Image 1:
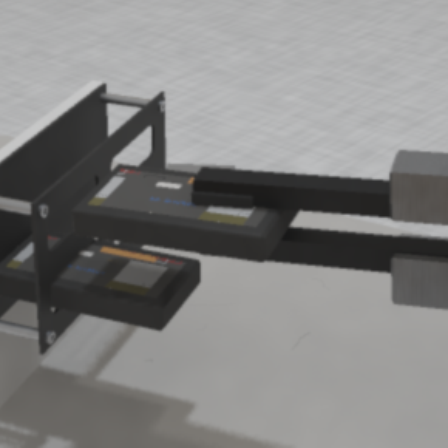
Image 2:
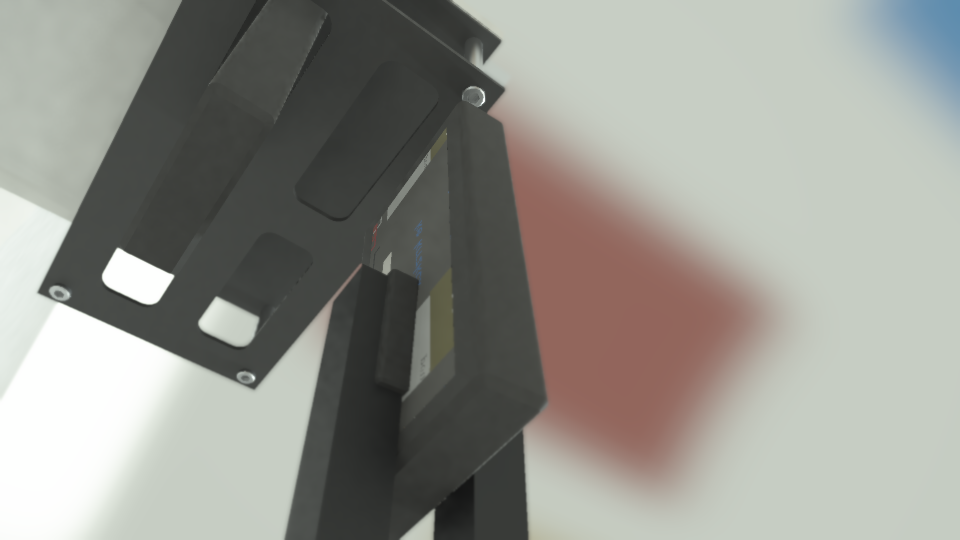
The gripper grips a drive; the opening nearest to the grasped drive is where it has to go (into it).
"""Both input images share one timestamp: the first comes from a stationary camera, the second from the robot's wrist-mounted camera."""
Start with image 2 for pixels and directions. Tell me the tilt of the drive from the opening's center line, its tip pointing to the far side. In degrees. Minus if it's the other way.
-1

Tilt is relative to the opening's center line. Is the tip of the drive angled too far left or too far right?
Too far left

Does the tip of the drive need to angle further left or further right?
Further right

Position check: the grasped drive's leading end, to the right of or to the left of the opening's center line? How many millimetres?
17 mm right

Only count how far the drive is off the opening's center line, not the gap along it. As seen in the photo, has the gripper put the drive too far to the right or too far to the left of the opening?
It has put it too far to the right.

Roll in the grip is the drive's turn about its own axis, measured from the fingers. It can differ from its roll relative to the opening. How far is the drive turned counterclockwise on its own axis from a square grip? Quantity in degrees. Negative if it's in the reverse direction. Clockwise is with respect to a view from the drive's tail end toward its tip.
0

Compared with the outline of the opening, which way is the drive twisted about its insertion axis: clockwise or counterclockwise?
It's twisted counterclockwise.

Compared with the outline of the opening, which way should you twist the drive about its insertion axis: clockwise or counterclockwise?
Twist it clockwise.
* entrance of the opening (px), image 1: (74,211)
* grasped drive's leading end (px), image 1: (95,198)
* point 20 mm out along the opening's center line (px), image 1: (116,219)
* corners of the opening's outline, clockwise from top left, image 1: (46,218), (98,172), (99,205), (48,254)
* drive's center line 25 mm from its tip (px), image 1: (151,205)
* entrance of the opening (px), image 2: (362,147)
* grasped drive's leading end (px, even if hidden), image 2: (430,180)
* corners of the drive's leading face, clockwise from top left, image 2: (463,102), (498,124), (403,247), (370,231)
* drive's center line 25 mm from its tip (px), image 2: (430,245)
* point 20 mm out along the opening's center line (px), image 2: (352,189)
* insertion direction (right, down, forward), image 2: [-0.01, -0.62, 0.78]
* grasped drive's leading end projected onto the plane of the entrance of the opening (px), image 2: (433,147)
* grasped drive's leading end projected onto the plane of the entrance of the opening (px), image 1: (61,191)

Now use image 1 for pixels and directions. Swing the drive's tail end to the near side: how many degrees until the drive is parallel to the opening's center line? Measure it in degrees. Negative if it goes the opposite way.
-2

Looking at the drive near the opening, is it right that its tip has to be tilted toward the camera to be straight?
Yes
